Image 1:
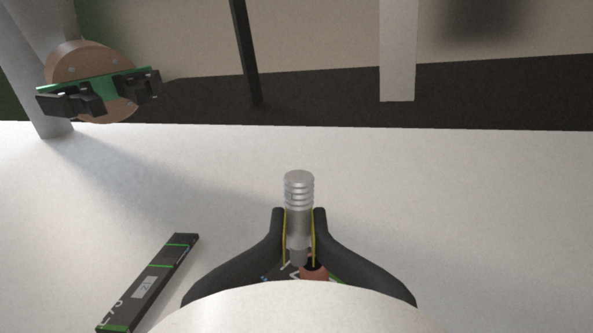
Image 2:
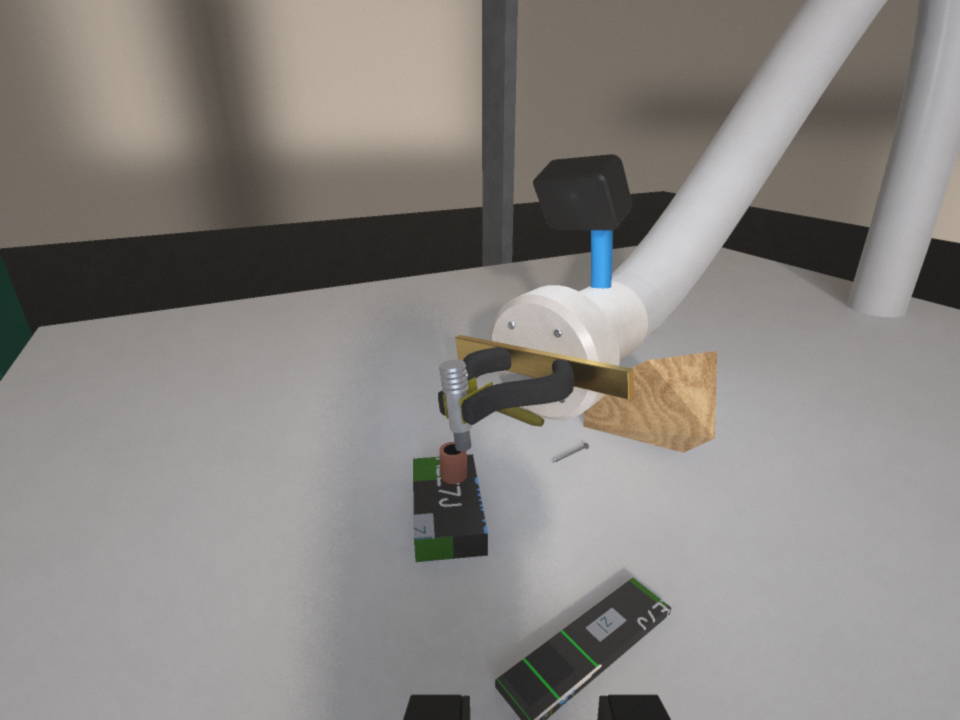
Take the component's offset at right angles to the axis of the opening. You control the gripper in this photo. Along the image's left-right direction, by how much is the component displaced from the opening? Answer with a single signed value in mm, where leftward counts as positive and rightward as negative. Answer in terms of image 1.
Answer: +7 mm

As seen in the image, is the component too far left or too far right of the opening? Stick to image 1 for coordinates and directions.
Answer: Too far left

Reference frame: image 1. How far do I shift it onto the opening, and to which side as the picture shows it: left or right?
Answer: 7 mm to the right

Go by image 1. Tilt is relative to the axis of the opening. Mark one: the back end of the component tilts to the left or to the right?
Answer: right

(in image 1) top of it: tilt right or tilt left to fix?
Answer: left
